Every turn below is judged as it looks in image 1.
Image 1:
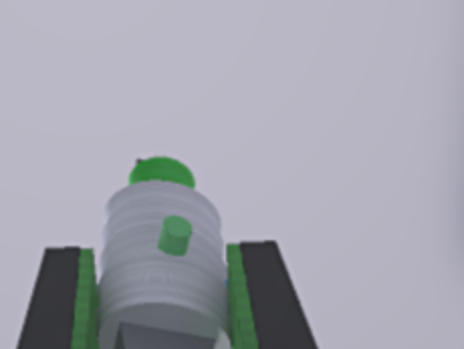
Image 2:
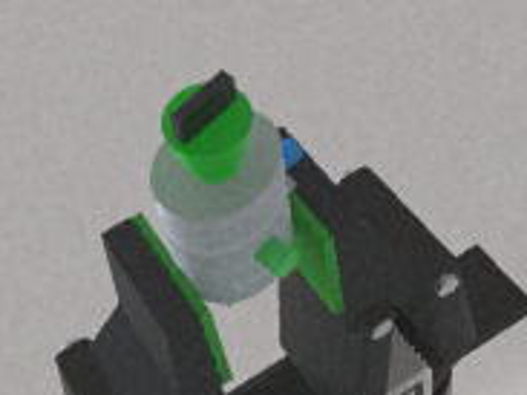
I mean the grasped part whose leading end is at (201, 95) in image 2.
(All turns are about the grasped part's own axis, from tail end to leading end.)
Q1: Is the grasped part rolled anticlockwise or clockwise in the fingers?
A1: clockwise
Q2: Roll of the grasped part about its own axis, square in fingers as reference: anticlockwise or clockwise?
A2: clockwise
